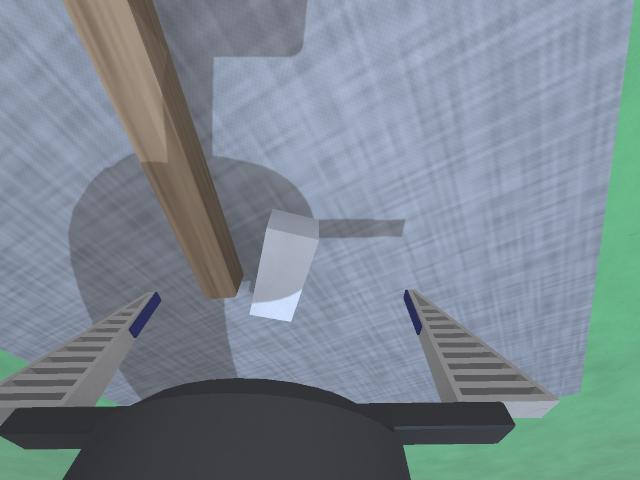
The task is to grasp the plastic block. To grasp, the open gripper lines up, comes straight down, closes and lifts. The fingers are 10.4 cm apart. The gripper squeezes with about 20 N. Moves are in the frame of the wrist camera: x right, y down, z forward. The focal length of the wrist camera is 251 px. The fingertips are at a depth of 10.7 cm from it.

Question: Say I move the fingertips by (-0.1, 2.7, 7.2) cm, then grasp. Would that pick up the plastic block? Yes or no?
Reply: No
